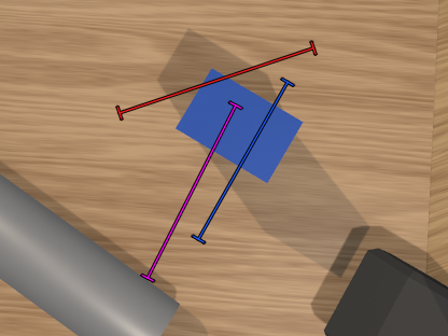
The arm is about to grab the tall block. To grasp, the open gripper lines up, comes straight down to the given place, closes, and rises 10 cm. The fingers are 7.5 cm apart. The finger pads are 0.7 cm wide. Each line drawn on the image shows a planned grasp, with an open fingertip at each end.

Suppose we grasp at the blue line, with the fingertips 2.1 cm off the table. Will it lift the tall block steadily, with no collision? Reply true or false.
true
